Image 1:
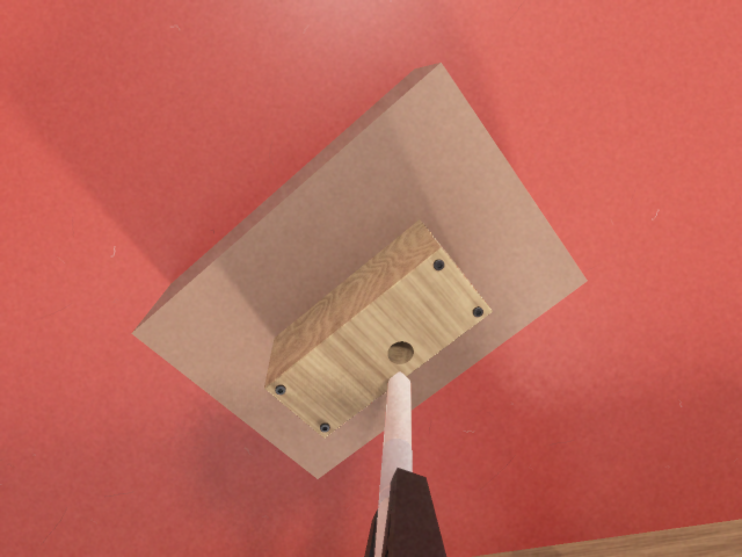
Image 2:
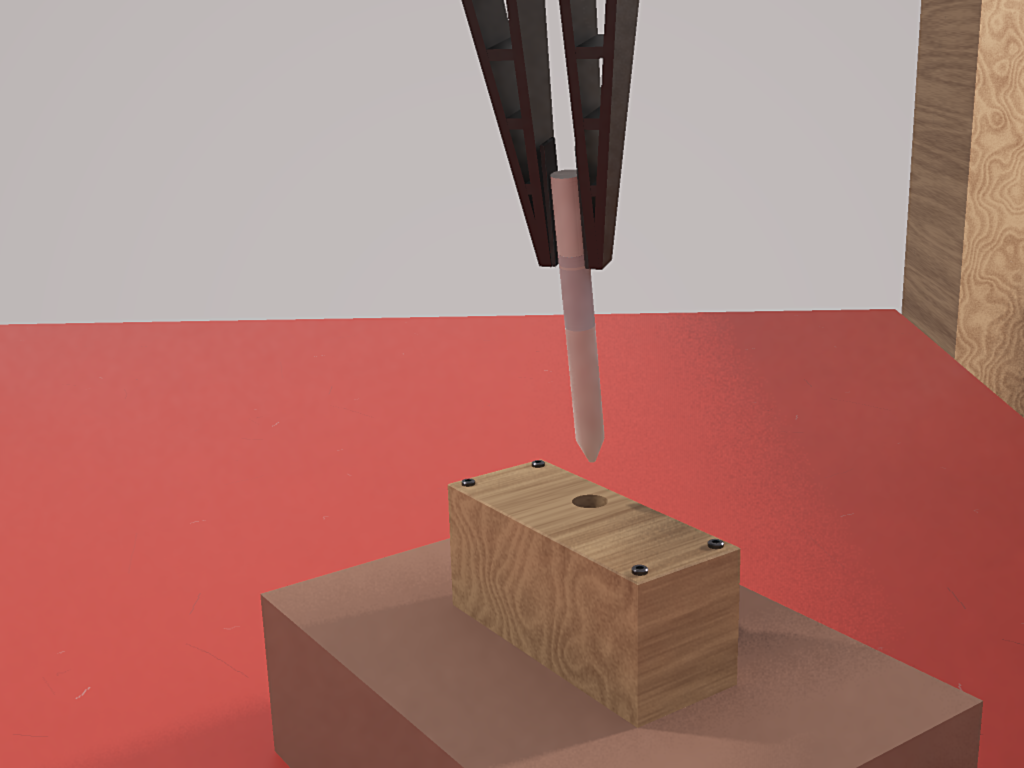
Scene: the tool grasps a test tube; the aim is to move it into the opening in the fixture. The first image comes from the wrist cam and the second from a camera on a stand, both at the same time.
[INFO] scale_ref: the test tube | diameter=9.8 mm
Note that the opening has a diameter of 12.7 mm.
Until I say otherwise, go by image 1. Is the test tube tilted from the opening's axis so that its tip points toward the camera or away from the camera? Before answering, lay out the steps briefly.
Tip at [399, 374]
50 mm back along its center line: [397, 449]
If it were straight, that would be at [421, 456]
The difference has a component of 12.1 px toward the camera
At about 2.24 px/mm, that's 12.1 / 2.24 = 5.4 mm
Its back end leans asin(5.4 / 50) = 6° that way, so its tip points away from the camera
Answer: away
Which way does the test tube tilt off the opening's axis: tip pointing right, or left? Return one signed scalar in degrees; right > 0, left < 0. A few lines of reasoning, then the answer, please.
Tip at [399, 374]
50 mm back along its center line: [397, 449]
If it were straight, that would be at [421, 456]
The difference has a component of 21.5 px left
At about 2.92 px/mm, that's 21.5 / 2.92 = 7.4 mm
Its back end leans asin(7.4 / 50) = 9° that way, so its tip points right
Answer: 9
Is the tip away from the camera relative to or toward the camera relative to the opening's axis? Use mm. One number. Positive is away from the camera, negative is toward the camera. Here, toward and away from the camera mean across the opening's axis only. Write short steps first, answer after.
Image 1: tip at [399, 374], opening at [400, 352]
Image 2: tip at [592, 460], opening at [590, 501]
Let g be the gap along the axis, d the offset away from image 1's camera, and s the offset to the right in image 1
s ≈ -3.1 mm
In image 1 it looks 8.8 mm out along the axis: 0.54 g + 0.84 d + 0.01 s = 8.8
In image 2 it looks 13.8 mm out along the axis: 0.93 g + 0.09 d + 0.36 s = 13.8
Solving: g = 16.0 mm, d = 0.2 mm
Answer: 0.2
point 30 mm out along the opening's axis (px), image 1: [411, 390]
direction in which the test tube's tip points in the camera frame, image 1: [0.05, -0.32, 0.95]
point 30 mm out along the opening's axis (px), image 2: [589, 419]
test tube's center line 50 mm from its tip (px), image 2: [580, 326]
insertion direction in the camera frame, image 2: [0.03, 0.96, 0.28]
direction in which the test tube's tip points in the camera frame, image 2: [0.11, 0.90, 0.43]
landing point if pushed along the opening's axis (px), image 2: [592, 504]
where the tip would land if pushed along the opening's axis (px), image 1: [394, 355]
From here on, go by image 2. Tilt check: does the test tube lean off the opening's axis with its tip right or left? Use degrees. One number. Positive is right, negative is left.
4
